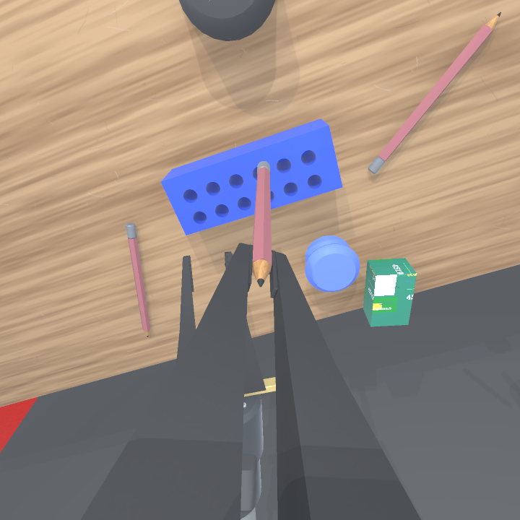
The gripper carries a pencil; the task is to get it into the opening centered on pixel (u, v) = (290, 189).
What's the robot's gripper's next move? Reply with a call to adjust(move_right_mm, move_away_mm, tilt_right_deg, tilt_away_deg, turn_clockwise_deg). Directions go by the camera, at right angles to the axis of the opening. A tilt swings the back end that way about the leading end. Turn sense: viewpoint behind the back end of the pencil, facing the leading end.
adjust(16.3, 27.1, 1, -3, 0)
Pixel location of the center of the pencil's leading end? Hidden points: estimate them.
(263, 166)
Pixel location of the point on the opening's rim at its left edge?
(283, 190)
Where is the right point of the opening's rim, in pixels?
(297, 188)
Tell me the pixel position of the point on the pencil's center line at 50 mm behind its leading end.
(262, 195)
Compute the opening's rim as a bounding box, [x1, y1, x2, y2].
[283, 182, 297, 196]
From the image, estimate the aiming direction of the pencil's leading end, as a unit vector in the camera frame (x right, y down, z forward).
[0.01, -0.53, 0.85]
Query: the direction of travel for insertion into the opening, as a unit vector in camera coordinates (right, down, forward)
[0.00, -0.48, 0.88]
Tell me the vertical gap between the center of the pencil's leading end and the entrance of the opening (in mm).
28.1 mm
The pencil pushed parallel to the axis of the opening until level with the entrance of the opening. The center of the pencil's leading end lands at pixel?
(263, 157)
